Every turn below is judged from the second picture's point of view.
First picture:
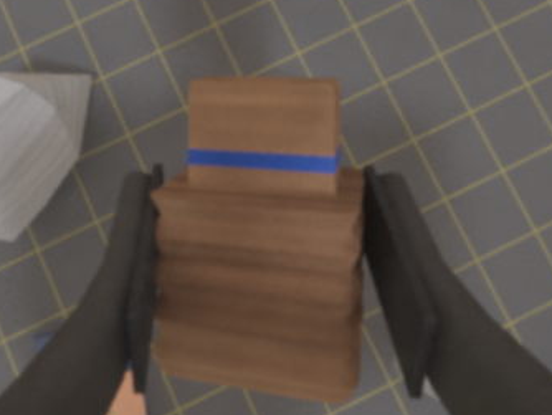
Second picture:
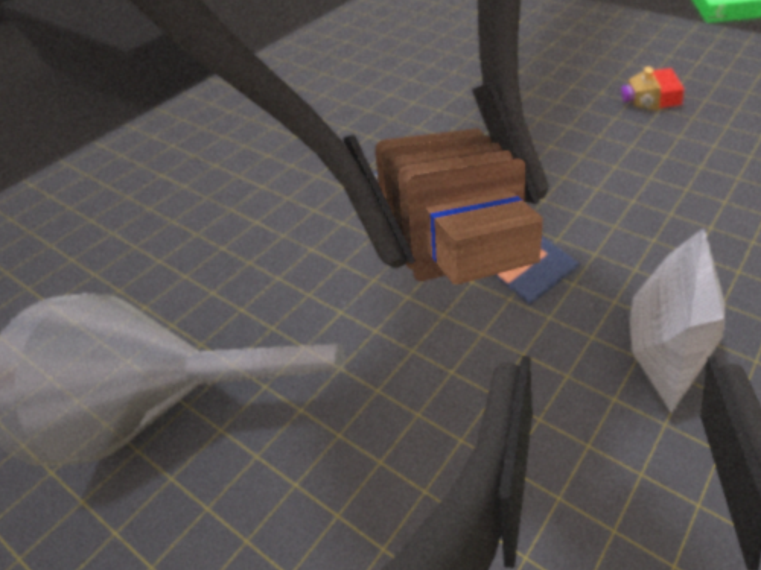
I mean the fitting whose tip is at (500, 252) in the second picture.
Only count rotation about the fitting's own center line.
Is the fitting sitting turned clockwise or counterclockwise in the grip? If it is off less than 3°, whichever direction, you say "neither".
clockwise
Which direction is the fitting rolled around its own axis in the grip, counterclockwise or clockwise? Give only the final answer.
clockwise
